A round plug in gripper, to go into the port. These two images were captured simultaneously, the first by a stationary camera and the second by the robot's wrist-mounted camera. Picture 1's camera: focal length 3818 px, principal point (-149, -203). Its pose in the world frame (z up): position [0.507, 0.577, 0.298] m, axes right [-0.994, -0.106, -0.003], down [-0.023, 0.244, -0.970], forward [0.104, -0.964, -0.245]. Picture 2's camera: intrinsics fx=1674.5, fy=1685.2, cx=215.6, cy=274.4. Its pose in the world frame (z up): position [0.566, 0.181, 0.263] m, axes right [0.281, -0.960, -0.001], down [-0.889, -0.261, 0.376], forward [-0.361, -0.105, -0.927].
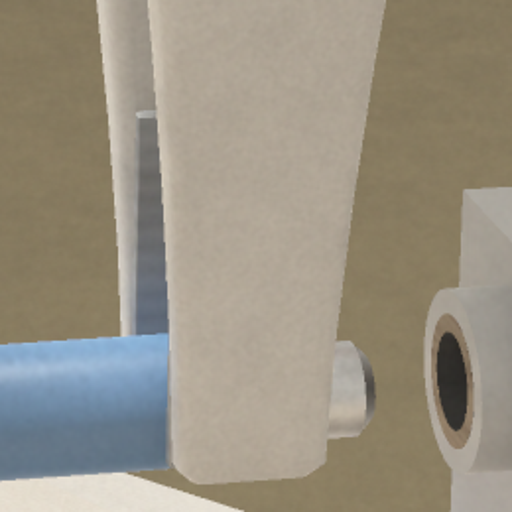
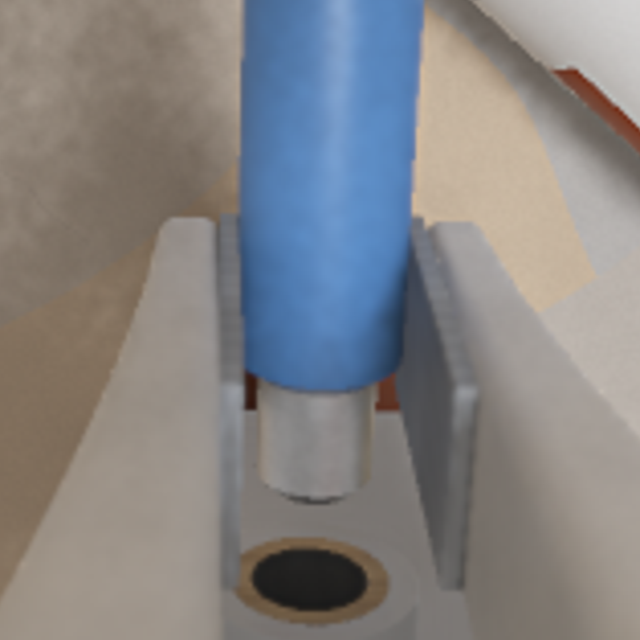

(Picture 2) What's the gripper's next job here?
It's lined up and straight, so slide it straight in.
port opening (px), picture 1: (452, 381)
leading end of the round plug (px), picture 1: (365, 387)
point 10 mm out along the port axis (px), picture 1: (371, 386)
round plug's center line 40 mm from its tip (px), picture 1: (36, 410)
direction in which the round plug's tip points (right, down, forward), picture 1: [0.99, -0.04, 0.16]
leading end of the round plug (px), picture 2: (313, 484)
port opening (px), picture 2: (309, 579)
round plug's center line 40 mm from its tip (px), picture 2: (329, 84)
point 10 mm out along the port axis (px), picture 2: (313, 490)
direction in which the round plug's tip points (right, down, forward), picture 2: [-0.02, 0.93, 0.38]
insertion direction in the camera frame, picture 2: [-0.02, 0.93, 0.38]
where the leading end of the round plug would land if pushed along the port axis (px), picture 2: (309, 578)
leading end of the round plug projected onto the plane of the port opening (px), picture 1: (452, 381)
